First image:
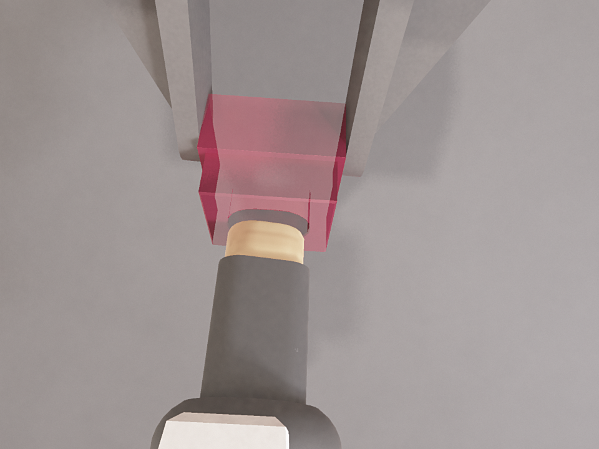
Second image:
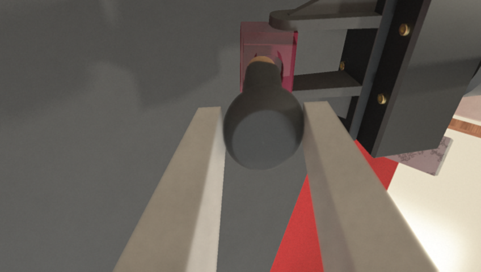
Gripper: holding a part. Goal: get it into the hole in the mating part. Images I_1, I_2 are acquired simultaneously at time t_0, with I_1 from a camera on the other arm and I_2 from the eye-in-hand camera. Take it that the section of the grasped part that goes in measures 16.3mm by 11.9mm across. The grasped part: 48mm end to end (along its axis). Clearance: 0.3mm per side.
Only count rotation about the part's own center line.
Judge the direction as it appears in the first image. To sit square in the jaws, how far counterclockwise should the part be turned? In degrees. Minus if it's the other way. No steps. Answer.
14

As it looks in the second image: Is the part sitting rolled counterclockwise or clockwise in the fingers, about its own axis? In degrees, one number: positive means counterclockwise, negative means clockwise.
-14

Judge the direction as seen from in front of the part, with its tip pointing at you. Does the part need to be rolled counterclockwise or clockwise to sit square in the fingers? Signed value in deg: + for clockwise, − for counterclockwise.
14

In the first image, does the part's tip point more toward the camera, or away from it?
away
